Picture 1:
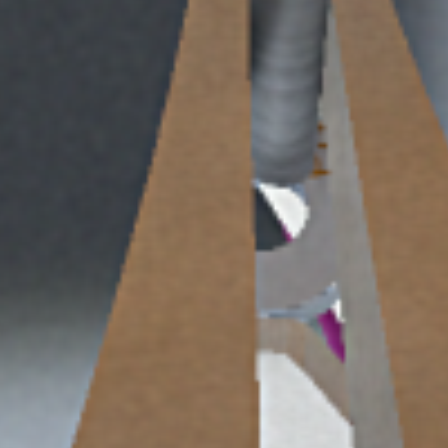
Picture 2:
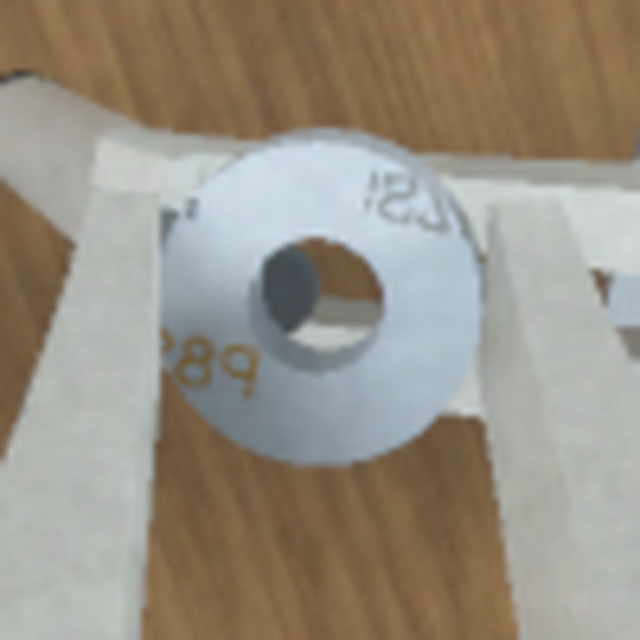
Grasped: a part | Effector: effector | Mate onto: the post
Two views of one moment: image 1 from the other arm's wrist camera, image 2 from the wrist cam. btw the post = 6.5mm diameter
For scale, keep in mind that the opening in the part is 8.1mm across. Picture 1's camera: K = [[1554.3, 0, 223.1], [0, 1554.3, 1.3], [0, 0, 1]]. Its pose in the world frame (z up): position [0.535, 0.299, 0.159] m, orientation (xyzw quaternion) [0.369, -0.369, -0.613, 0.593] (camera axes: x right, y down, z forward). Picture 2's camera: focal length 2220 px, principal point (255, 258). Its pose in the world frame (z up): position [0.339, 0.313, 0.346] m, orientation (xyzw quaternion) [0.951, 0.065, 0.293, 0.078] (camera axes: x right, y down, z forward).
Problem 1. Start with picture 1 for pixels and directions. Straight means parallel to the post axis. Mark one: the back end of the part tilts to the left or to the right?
right

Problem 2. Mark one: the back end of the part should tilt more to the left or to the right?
left

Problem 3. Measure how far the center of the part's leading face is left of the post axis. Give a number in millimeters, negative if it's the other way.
+1.3

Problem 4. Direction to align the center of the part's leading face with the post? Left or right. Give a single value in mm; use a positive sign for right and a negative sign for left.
+1.3

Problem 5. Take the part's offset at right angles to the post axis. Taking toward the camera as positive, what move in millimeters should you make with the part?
-2.4 mm

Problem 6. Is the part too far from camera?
No

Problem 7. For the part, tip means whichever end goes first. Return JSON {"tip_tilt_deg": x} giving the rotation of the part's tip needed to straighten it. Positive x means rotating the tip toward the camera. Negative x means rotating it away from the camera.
{"tip_tilt_deg": -21}

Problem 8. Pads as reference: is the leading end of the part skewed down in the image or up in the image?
down
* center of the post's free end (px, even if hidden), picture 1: (279, 162)
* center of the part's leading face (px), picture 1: (262, 206)
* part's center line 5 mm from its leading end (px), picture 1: (266, 221)
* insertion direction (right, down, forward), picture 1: [0.01, -0.69, -0.73]
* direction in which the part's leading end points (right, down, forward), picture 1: [-0.09, -0.39, -0.92]
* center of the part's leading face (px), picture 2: (326, 284)
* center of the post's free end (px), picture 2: (272, 291)
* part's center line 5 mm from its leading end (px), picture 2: (319, 299)
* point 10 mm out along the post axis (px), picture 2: (315, 319)
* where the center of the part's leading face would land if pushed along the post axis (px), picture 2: (311, 275)
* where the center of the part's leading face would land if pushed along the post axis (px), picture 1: (263, 183)

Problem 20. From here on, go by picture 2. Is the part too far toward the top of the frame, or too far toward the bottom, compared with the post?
Too far toward the top

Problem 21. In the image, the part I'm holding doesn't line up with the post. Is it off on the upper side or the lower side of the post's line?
upper
